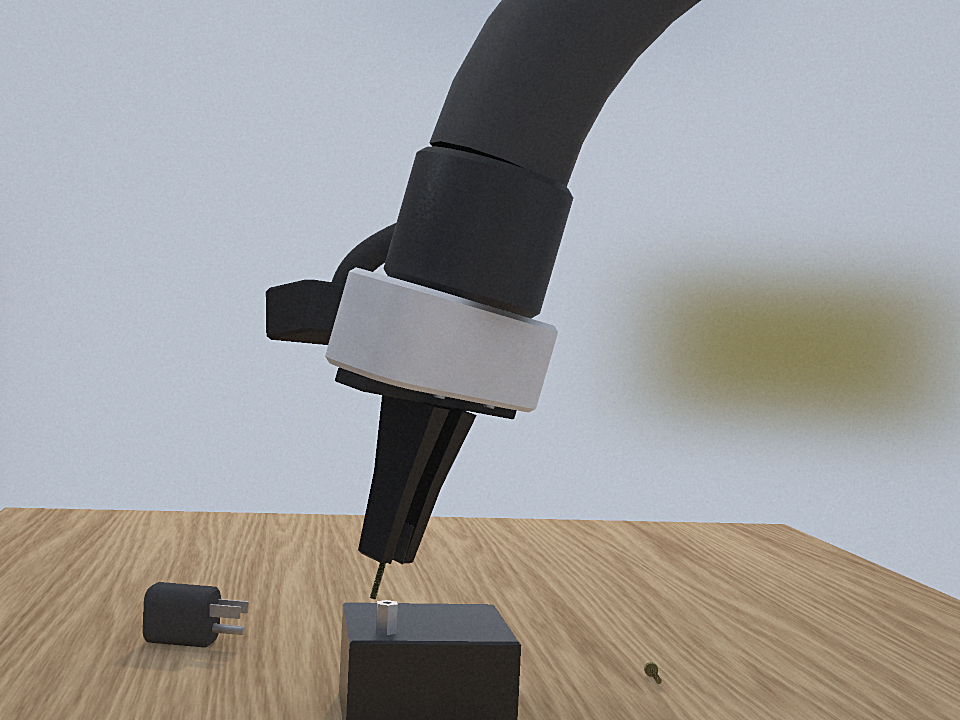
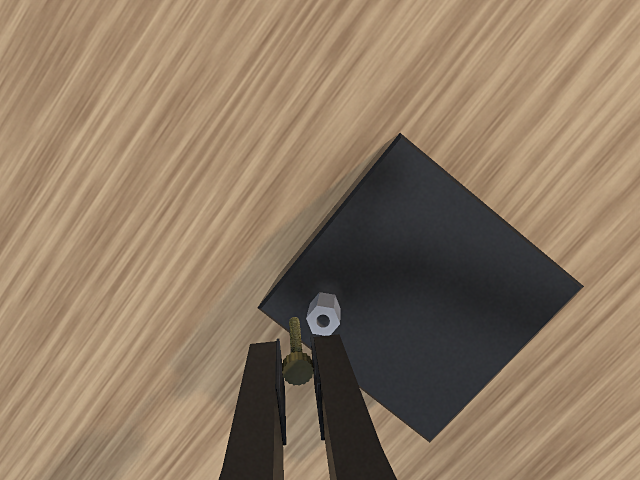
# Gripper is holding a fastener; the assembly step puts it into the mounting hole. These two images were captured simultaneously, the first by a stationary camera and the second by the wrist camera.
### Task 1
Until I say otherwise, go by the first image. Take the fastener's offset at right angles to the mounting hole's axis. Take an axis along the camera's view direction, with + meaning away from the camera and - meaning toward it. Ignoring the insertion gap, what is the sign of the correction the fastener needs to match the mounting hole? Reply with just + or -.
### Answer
+
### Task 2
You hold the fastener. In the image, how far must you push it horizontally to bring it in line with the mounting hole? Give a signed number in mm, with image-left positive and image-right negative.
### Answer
-6 mm
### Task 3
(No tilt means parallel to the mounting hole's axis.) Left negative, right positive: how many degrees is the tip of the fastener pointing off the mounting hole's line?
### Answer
-13°
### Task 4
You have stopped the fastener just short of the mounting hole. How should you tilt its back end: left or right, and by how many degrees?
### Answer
Left, 13°
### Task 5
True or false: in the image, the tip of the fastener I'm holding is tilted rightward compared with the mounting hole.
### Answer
False
